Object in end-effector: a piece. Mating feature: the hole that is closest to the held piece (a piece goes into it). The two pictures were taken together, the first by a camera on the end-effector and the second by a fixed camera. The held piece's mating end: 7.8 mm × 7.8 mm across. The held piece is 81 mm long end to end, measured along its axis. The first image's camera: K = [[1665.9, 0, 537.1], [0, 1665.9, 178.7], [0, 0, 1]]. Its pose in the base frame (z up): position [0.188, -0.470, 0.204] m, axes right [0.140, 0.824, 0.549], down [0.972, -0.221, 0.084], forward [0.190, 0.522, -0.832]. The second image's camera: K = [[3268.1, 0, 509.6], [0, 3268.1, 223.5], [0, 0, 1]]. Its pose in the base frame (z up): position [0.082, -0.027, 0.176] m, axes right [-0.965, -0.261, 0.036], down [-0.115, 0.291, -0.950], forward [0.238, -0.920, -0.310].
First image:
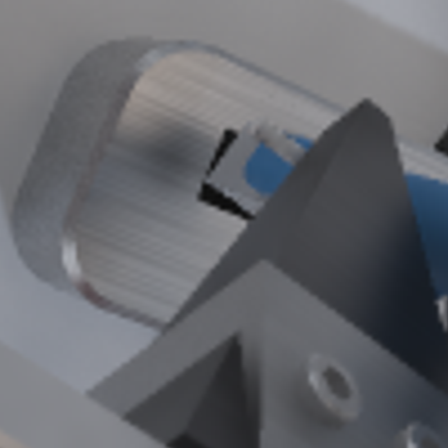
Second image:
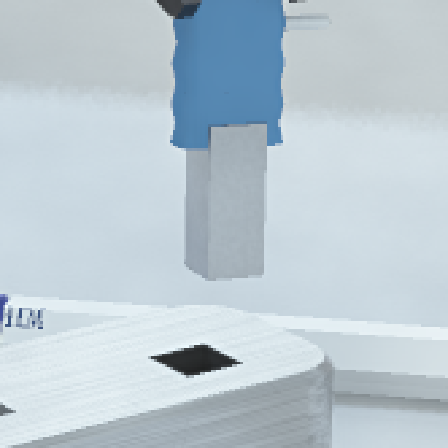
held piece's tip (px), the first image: [254, 170]
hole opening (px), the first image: [244, 177]
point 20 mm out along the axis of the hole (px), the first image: [322, 193]
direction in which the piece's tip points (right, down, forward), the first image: [-0.48, -0.12, 0.87]
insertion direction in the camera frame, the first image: [-0.55, -0.08, 0.83]
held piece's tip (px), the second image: [223, 271]
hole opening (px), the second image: [195, 360]
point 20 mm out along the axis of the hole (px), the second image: [196, 212]
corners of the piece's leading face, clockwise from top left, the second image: [184, 267], [239, 262], [263, 276], [207, 281]
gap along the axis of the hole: 11.3 mm
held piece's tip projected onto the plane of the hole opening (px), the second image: [222, 354]
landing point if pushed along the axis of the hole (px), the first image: [213, 162]
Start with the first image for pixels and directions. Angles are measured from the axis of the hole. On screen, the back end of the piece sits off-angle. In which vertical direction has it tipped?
Down
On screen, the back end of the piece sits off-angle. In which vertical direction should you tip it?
Up
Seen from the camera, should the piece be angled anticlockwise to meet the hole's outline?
Yes
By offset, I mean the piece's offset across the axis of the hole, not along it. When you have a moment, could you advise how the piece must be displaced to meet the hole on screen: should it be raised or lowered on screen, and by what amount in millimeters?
Lowered, 0.9 mm
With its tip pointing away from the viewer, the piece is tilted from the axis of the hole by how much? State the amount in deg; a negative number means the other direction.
4
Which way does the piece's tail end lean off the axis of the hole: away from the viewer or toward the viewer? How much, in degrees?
4 degrees toward
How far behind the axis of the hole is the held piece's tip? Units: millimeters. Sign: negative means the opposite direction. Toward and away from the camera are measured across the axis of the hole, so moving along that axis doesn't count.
-4.1
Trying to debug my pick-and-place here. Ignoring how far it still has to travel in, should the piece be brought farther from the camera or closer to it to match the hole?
Farther
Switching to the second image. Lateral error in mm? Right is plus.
3.5 mm
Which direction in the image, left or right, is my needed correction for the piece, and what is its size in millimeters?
Left, 3.5 mm
